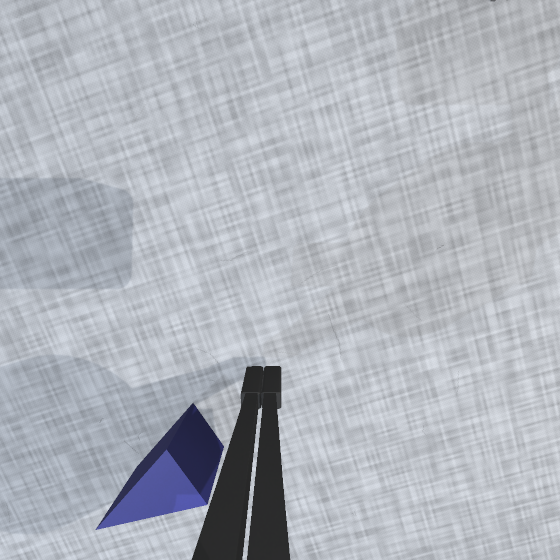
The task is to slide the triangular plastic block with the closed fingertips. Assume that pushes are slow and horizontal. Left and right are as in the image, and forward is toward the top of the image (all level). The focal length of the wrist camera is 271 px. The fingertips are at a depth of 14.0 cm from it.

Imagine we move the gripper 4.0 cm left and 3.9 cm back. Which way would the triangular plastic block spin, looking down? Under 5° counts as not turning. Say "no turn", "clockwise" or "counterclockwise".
no turn

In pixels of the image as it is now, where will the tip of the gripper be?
(190, 442)

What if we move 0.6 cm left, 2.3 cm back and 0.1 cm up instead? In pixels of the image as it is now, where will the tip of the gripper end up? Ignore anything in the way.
(253, 416)
